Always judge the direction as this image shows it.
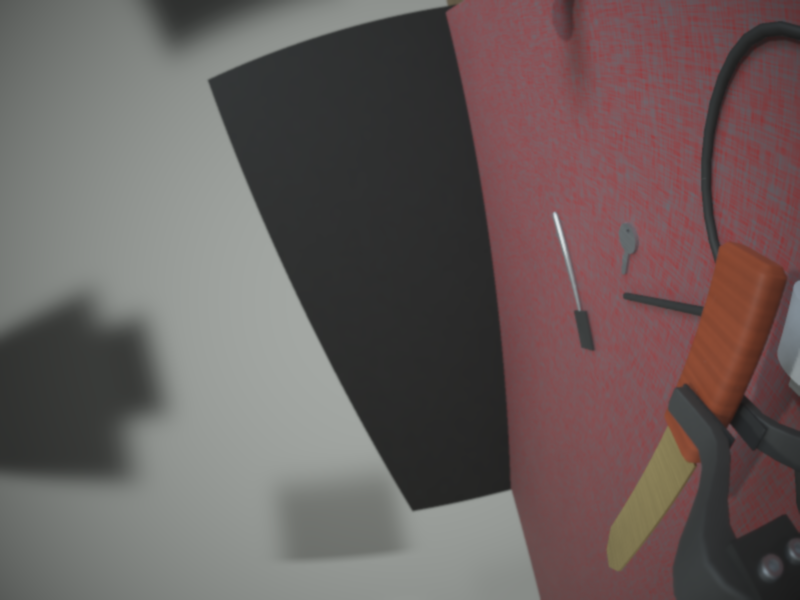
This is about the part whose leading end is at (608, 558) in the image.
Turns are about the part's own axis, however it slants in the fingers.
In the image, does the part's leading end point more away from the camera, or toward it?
Away

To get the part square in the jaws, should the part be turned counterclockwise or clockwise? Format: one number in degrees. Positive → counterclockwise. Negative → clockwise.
12
